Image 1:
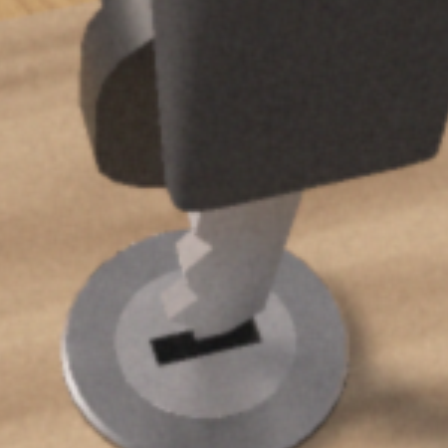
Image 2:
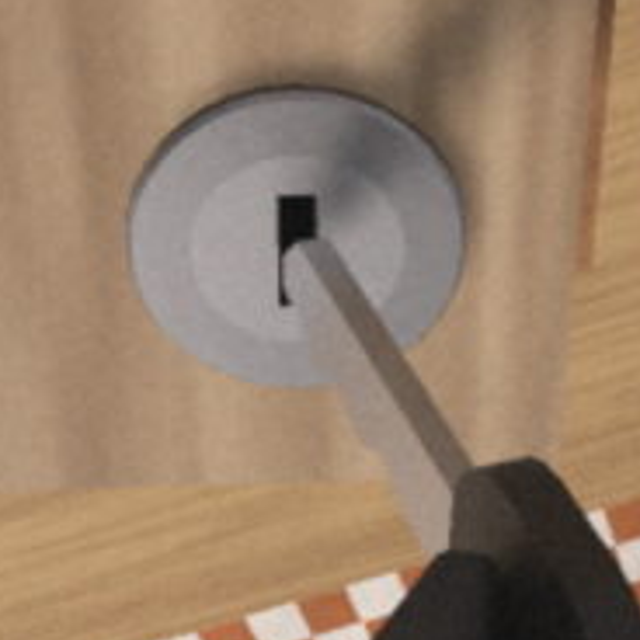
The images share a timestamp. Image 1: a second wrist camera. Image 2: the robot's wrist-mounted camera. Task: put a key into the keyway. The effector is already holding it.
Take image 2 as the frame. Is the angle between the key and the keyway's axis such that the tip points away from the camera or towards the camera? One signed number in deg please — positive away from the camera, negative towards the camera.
-1

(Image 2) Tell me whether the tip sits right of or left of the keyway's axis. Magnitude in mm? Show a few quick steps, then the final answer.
Tip at (298, 269), keyway at (297, 251)
Gap along the axis ≈ 2.2 mm
Pushed straight in, it lands at (297, 250)
Its miss has a component of 0.0 px left
Scale that way ≈ 15.7 px/mm
Offset = 0.0 / 15.7 = 0.0 mm
Answer: 0.0 mm

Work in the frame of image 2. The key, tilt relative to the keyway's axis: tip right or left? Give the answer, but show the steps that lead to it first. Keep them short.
Tip at (298, 269)
30 mm back along its center line: (474, 559)
If it were straight, that would be at (318, 576)
The difference has a component of 157.8 px right
At about 19.22 px/mm, that's 157.8 / 19.22 = 8.2 mm
Its tail end leans asin(8.2 / 30) = 16° that way, so its tip points left
Answer: Left

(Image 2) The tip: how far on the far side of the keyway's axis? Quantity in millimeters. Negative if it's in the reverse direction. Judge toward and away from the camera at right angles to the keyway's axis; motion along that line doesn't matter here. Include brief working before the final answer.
Image 2: tip at (298, 269), keyway at (297, 251)
Image 1: tip at (206, 323), keyway at (205, 341)
Let g be the gap along the axis, d the offset away from image 2's camera, and s the offset to the right in image 2
s ≈ 0.0 mm
In image 2 it looks 1.1 mm out along the axis: 0.52 g + 0.86 d = 1.1
In image 1 it looks 1.3 mm out along the axis: 0.56 g - 0.27 d - 0.78 s = 1.3
Solving: g = 2.3 mm, d = -0.1 mm
Answer: -0.1

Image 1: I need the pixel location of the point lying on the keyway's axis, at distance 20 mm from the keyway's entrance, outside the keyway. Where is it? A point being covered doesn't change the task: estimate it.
(208, 164)

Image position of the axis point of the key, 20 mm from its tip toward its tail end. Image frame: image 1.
(232, 216)

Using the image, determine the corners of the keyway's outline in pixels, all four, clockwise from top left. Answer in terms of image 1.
(148, 339), (252, 315), (262, 342), (157, 367)

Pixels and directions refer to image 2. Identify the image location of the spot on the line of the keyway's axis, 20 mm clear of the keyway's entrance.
(309, 437)

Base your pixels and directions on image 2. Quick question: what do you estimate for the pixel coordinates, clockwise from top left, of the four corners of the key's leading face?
(283, 255), (313, 250), (314, 281), (284, 287)

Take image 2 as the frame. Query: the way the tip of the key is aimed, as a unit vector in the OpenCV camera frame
[-0.36, -0.62, 0.69]

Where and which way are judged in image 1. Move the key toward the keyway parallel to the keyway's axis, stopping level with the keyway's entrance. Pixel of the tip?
(206, 340)
